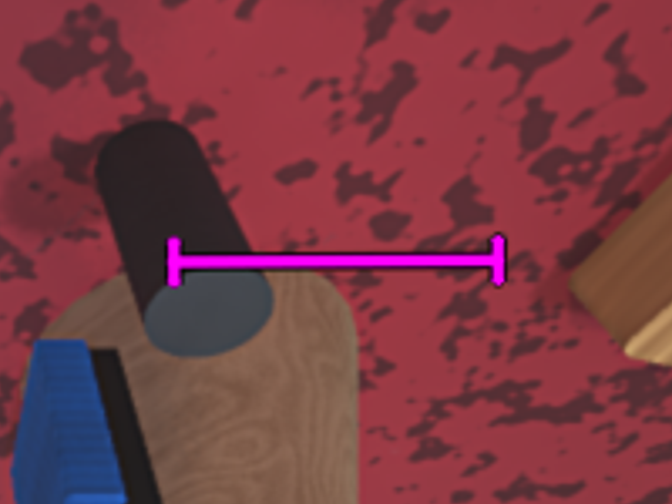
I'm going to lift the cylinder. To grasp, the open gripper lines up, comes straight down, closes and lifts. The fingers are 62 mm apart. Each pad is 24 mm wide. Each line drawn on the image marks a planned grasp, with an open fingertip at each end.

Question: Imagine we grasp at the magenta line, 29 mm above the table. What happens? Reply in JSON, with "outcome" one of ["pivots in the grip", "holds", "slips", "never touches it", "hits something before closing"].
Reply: {"outcome": "hits something before closing"}
